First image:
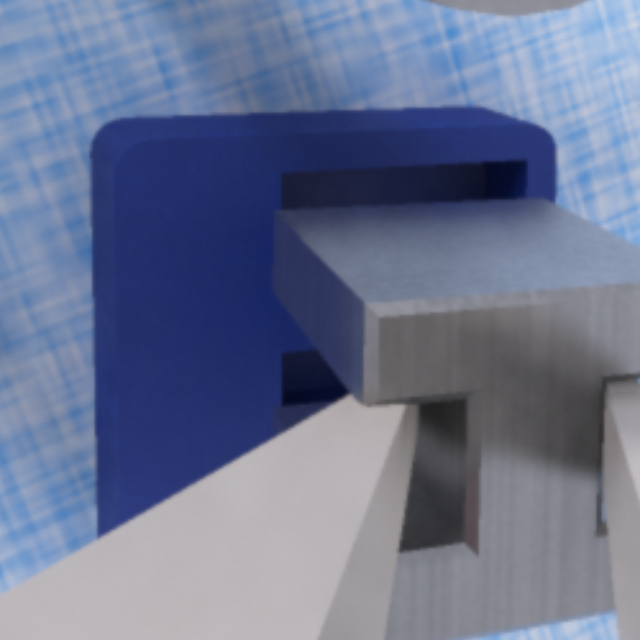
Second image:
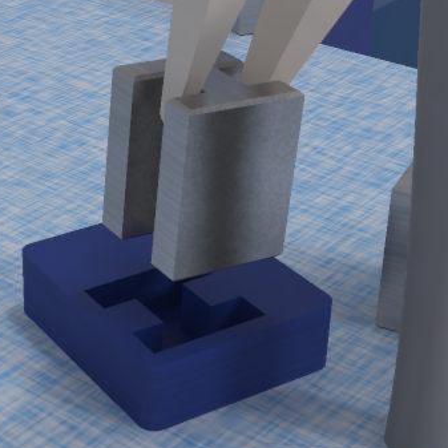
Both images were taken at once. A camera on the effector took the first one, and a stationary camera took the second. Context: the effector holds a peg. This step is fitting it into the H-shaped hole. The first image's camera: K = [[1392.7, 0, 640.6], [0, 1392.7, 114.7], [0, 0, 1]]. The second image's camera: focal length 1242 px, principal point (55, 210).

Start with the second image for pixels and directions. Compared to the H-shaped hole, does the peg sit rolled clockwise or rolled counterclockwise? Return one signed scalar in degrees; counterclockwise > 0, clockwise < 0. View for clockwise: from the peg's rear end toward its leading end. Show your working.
Across its leading end, its midline runs from (139, 253) to (239, 230)
Matched to the H-shaped hole, that would run from (139, 253) to (239, 230)
So it's rolled about 0°
Answer: 0
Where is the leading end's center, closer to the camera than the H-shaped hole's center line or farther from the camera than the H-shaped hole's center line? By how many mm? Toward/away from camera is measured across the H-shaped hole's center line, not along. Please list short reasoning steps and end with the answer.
The second image: leading end at (190, 241), H-shaped hole at (173, 302)
The first image: leading end at (409, 335), H-shaped hole at (408, 291)
Let g be the gap along the axis, d the offset away from the second image's camera, and s the offset to the right in the second image
s ≈ 4.4 mm
In the second image it looks 18.0 mm out along the axis: 0.85 g + 0.53 d = 18.0
In the first image it looks 4.9 mm across the axis (down is positive): 1.0 d + 0.05 s = 4.9
Solving: g = 18.3 mm, d = 4.7 mm
Answer: 4.7 mm farther
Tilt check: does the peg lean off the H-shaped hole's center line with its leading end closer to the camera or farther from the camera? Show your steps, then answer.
If it were straight, the peg would be seen about 61° from end-on
It's seen about 63° from end-on
Its rear end leans 63 - 61 = 2° farther from the camera, so its leading end points closer to the camera
Answer: closer
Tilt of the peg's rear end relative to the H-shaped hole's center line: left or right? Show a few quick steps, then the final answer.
Leading end at (190, 241)
50 mm back along its center line: (207, 82)
If it were straight, that would be at (196, 84)
The difference has a component of 10.4 px right
At about 3.64 px/mm, that's 10.4 / 3.64 = 2.9 mm
Its rear end leans asin(2.9 / 50) = 3° that way, so its leading end points left
Answer: right
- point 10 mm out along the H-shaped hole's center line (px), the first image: (431, 307)
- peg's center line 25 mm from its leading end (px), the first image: (464, 390)
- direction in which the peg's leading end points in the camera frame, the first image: [-0.42, -0.13, 0.90]
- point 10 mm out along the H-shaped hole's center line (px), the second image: (174, 273)
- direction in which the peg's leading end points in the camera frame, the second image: [-0.04, 0.90, 0.44]
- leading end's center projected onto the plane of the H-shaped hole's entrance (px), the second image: (188, 294)
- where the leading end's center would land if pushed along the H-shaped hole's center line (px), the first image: (368, 303)
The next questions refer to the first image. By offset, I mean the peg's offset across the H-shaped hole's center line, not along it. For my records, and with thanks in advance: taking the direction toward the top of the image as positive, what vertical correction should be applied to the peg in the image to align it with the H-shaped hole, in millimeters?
+1.0 mm
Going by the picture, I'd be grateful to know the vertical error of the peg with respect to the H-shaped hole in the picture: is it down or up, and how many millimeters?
Down, 1.0 mm
